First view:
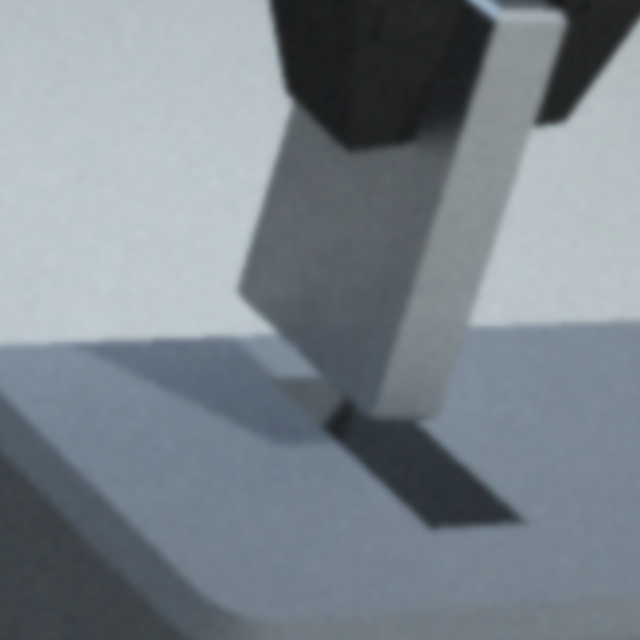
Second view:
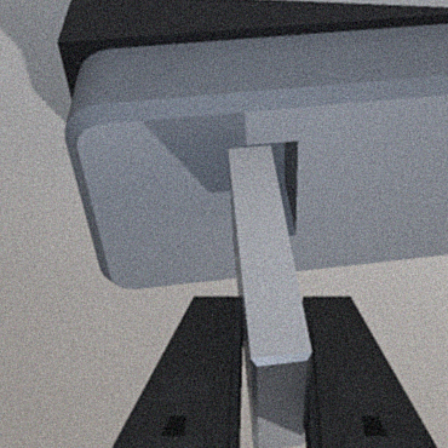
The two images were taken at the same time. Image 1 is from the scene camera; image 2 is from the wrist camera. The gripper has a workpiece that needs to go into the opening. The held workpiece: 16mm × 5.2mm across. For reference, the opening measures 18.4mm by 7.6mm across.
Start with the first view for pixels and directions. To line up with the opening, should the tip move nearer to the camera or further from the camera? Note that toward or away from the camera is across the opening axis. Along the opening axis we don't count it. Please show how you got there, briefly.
The first view: tip at (333, 359), opening at (396, 449)
The second view: tip at (250, 191), opening at (270, 193)
Let g be the gap along the axis, d the offset away from the first view's camera, and s the offset to the right in the first view
s ≈ -5.4 mm
In the first view it looks 4.1 mm out along the axis: 0.91 g + 0.42 d = 4.1
In the second view it looks -0.7 mm out along the axis: 0.72 g - 0.46 d + 0.52 s = -0.7
Solving: g = 3.8 mm, d = 1.4 mm
Final answer: Nearer
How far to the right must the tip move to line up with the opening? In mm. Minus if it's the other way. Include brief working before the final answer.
Tip at (333, 359), opening at (396, 449)
Gap along the axis ≈ 3.9 mm
Pushed straight in, it lands at (316, 414)
Its miss has a component of 86.9 px to the left
Scale that way ≈ 16.09 px/mm
Offset = 86.9 / 16.09 = 5.4 mm
Final answer: 5.4
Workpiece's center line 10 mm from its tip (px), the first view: (378, 216)
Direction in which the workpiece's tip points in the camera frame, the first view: [-0.24, 0.88, 0.42]
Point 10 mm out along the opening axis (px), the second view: (280, 250)
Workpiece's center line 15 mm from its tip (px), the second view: (264, 290)
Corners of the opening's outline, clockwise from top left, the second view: (240, 145), (298, 140), (296, 235), (245, 240)
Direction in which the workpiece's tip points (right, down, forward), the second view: [-0.12, -0.57, 0.82]
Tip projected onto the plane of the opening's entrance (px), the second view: (247, 171)
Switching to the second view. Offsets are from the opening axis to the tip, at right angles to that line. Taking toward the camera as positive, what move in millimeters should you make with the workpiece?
-4.9 mm
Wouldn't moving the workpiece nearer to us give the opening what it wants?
No
